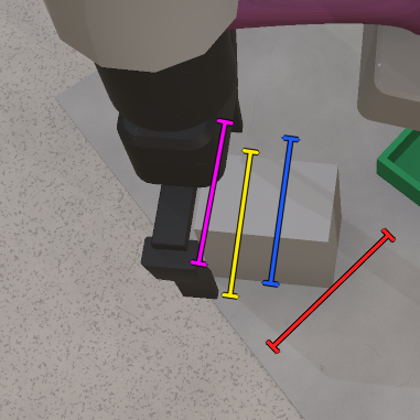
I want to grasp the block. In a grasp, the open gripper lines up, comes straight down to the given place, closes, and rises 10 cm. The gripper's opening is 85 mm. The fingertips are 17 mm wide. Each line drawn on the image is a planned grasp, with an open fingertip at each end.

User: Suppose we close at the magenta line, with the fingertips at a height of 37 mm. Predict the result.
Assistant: It's held firmly, and lifts cleanly.
